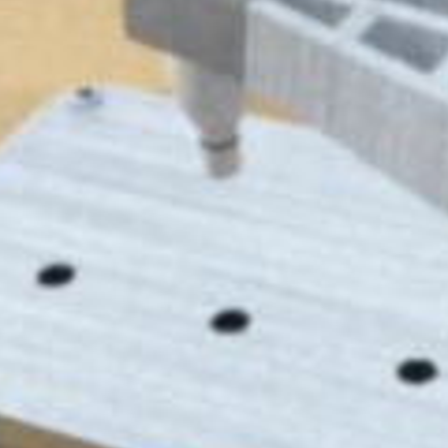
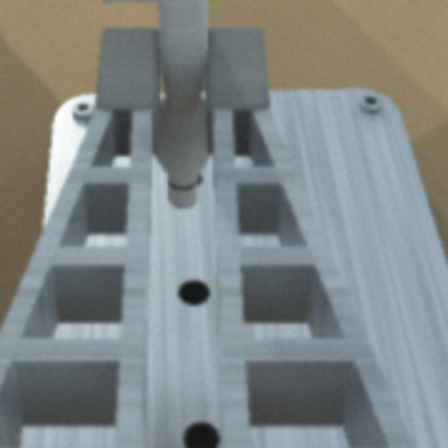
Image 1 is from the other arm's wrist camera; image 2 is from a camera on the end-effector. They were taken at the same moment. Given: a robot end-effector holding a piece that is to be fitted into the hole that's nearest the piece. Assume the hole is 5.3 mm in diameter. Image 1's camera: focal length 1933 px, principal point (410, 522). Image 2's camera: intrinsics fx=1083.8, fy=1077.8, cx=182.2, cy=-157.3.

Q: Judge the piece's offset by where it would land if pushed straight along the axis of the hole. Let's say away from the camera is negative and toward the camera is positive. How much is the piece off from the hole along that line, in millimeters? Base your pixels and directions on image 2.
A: +3.0 mm
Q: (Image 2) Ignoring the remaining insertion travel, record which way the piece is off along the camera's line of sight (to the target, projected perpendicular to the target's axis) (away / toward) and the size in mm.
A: Toward, 3.0 mm
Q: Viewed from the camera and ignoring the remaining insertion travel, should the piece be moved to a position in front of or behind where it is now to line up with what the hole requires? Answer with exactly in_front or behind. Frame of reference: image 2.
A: behind
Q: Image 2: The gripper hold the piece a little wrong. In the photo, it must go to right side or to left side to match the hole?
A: Right side
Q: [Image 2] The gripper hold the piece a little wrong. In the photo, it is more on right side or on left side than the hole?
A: Left side
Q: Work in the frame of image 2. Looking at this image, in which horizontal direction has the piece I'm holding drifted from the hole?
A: To the left.
